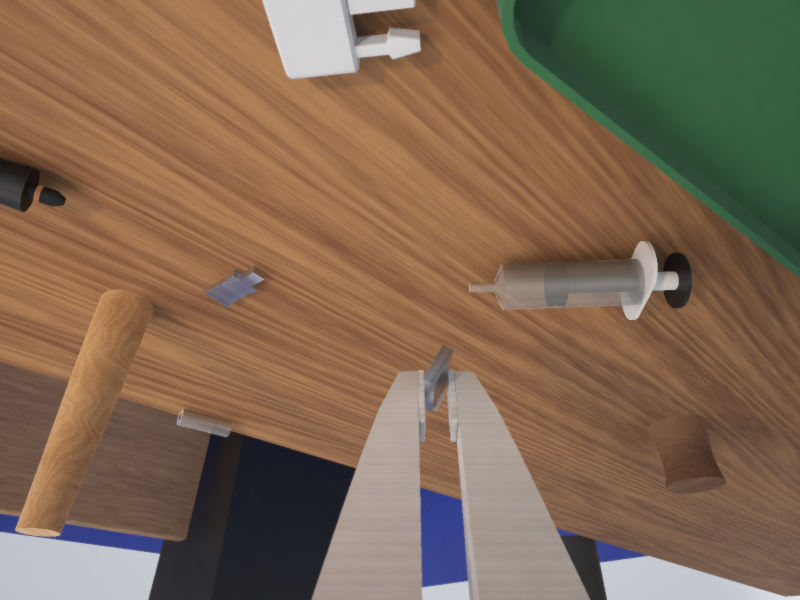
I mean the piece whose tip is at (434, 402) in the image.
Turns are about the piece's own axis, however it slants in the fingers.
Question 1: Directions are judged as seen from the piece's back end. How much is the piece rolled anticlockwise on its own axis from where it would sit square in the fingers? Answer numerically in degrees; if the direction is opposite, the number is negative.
-30
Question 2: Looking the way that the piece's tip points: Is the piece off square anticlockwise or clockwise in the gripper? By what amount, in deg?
Clockwise, 30°
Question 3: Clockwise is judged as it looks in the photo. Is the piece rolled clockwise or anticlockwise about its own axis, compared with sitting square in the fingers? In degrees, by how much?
Clockwise, 30°
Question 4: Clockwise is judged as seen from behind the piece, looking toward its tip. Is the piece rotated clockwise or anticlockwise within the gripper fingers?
Clockwise
